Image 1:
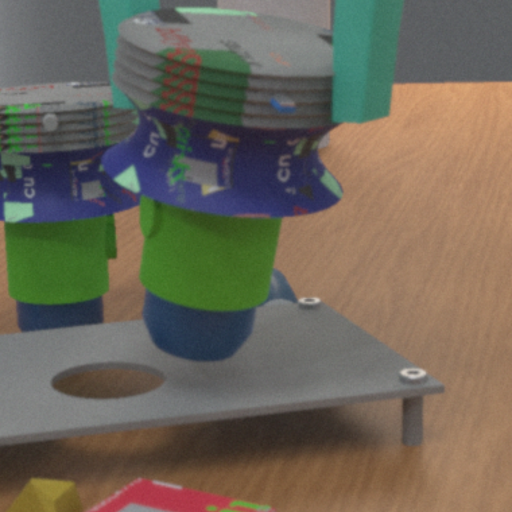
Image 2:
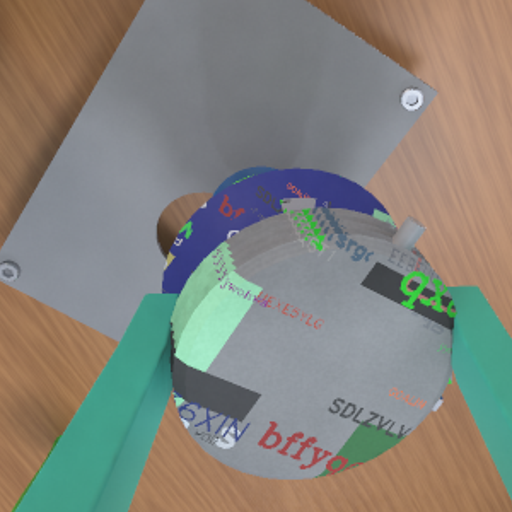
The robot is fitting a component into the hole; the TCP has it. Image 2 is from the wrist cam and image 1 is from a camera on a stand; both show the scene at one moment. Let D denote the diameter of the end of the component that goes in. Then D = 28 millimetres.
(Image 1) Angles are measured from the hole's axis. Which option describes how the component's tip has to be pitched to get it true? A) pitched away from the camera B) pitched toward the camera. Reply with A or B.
B

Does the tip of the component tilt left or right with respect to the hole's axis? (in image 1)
Left

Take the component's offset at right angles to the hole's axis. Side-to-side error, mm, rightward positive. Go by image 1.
22.2 mm

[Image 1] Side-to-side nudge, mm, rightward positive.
-22.2 mm

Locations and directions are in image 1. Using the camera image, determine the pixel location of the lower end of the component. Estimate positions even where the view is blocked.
(193, 342)

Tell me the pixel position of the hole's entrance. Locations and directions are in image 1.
(107, 379)

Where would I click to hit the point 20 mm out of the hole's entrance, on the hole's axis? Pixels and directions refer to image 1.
(104, 305)

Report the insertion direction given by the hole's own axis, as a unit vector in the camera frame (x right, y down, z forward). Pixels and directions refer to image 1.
[0.07, 0.96, 0.28]

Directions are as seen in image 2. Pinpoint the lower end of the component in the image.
(254, 204)

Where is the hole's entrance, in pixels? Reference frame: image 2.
(204, 235)

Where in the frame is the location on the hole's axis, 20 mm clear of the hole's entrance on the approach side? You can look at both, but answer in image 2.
(196, 268)

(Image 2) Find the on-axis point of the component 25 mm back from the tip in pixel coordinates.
(270, 243)

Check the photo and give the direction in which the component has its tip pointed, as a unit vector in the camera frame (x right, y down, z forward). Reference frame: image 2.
[-0.23, -0.40, 0.88]

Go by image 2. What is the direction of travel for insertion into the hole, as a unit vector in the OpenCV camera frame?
[-0.02, -0.42, 0.91]

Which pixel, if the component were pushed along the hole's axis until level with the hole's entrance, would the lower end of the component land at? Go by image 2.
(255, 190)

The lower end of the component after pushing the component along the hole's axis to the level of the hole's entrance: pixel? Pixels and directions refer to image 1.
(194, 376)

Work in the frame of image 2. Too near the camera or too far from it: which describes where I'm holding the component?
Too near the camera.

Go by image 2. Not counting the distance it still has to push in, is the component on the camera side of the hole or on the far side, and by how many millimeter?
On the camera side, 18.0 mm.
